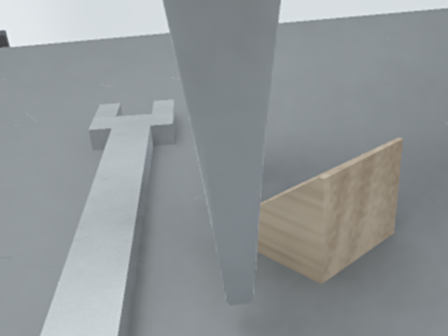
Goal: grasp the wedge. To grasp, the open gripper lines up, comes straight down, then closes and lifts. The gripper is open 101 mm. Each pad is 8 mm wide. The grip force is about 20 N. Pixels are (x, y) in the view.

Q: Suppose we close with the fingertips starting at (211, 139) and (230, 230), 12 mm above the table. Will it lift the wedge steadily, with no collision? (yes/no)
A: no
